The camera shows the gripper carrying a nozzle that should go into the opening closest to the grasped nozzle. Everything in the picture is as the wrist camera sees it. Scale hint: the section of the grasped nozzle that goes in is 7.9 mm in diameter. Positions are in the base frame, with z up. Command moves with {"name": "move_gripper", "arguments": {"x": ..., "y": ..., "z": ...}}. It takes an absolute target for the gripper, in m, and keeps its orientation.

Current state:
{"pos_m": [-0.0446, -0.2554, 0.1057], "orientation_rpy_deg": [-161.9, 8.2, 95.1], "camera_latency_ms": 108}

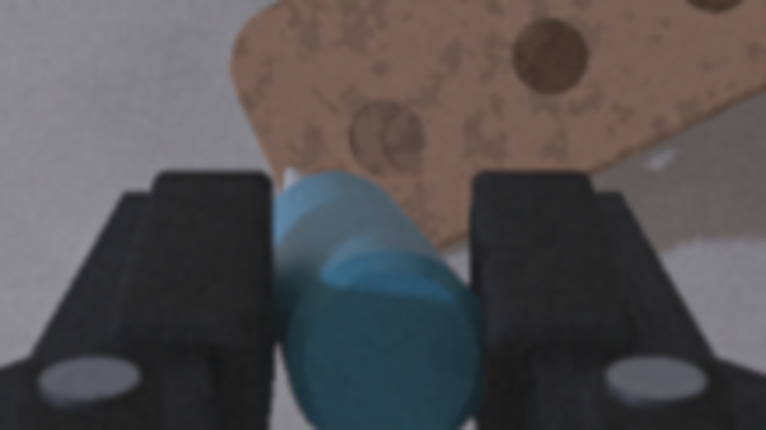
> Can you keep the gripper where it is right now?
{"name": "move_gripper", "arguments": {"x": -0.0446, "y": -0.2554, "z": 0.1057}}
